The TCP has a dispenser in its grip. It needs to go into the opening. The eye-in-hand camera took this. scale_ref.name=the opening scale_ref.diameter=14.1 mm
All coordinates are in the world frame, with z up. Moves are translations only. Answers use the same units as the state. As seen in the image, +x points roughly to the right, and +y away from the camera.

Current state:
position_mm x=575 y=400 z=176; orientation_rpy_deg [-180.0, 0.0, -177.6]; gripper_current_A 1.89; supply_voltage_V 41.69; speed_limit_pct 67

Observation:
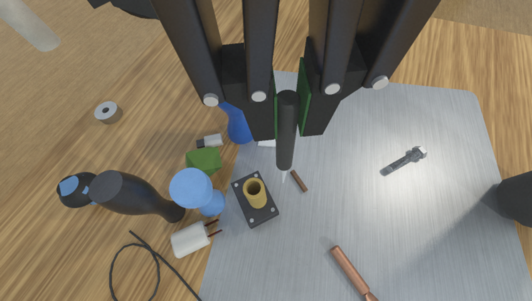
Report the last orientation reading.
[-180.0, 0.0, -177.6]

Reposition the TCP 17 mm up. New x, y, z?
x=575 y=400 z=193

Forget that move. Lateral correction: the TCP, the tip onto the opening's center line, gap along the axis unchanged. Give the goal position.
x=548 y=403 z=176
